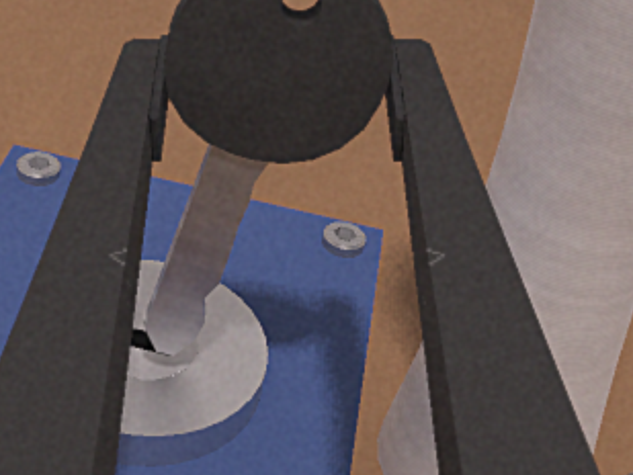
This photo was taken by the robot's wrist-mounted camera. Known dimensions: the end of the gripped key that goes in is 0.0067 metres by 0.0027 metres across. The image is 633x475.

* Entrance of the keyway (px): [144, 340]
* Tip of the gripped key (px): [165, 345]
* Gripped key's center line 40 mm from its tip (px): [280, 52]
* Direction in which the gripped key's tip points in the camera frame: [-0.33, 0.84, 0.44]
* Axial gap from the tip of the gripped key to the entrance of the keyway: 2.5 mm
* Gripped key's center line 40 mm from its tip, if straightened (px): [214, 49]
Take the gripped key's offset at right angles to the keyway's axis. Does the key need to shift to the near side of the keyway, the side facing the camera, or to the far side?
far
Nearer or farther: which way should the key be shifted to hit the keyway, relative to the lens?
Farther
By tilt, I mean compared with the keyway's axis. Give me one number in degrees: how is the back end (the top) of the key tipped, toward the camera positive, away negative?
-4°
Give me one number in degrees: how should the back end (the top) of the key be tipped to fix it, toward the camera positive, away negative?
+4°
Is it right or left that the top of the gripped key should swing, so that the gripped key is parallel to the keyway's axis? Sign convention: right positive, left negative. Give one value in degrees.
-10
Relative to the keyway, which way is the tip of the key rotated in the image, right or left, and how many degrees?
Left, 10 degrees
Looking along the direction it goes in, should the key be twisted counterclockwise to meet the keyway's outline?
No.
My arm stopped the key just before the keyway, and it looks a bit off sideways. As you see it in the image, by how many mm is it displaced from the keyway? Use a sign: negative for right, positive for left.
-2.5 mm
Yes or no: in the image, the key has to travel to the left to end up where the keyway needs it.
Yes
